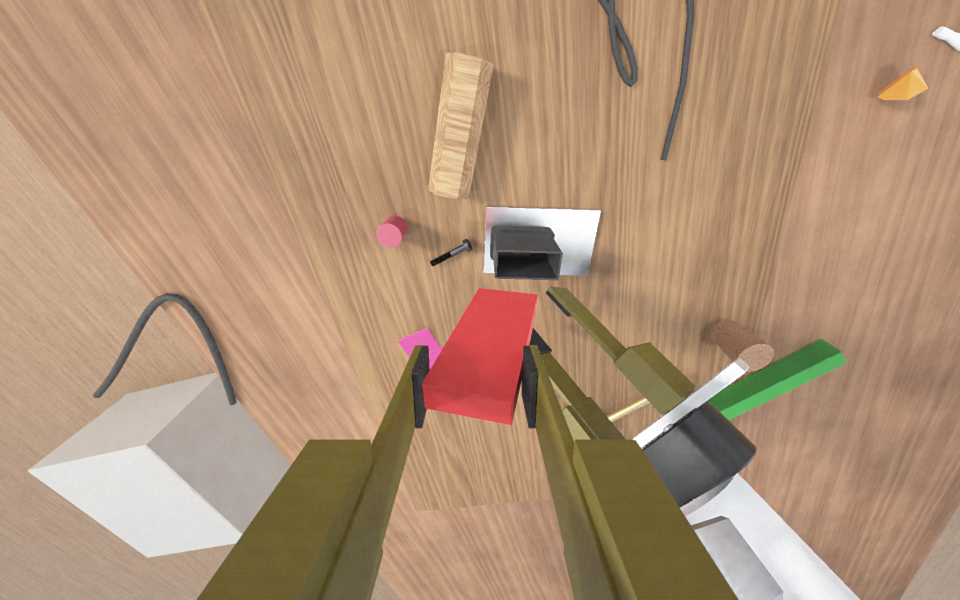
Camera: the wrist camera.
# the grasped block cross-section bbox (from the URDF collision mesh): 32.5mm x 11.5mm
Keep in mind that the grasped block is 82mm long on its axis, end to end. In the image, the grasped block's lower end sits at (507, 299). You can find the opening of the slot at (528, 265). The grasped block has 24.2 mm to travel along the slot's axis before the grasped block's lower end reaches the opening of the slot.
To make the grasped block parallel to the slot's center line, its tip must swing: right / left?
Left
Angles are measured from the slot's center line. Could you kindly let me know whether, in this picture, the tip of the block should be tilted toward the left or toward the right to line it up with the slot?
The tip should be tilted toward the left.
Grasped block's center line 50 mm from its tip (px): (487, 351)
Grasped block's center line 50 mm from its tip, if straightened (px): (515, 354)
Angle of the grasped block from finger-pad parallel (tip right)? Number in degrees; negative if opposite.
+14
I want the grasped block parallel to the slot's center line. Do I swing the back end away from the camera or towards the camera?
Away
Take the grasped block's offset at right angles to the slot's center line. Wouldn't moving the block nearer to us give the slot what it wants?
Yes
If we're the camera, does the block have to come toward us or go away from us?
toward us
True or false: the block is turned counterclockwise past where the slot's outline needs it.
True
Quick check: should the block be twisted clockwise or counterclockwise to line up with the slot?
clockwise
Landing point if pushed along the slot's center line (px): (504, 281)
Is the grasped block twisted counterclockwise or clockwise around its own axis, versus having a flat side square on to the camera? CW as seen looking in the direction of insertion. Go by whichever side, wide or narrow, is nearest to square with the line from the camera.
Counterclockwise
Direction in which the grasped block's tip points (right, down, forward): [0.24, -0.44, 0.86]
